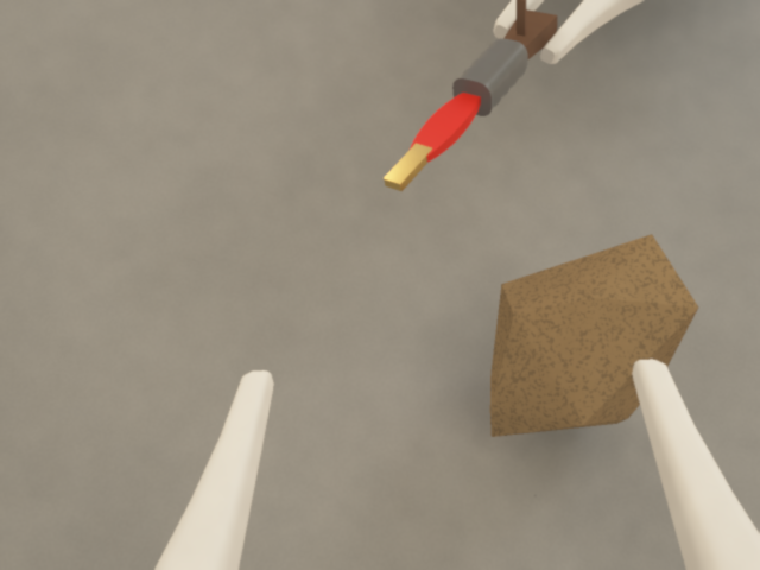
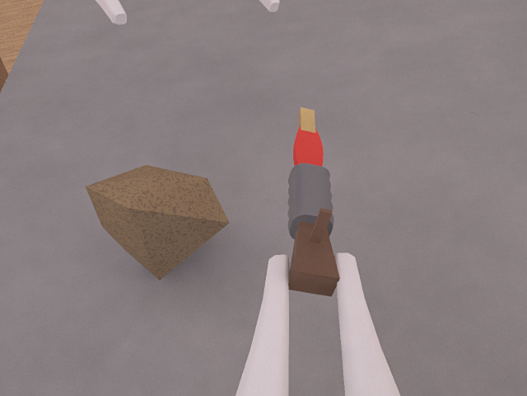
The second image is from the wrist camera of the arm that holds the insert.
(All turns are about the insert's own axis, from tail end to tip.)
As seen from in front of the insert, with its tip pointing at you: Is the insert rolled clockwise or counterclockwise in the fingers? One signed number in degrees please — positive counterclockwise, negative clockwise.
17

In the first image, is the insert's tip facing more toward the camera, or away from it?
Toward

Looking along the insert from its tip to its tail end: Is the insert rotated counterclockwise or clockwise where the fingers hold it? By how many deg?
17 degrees counterclockwise

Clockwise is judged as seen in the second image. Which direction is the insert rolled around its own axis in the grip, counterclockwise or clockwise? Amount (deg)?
17 degrees clockwise
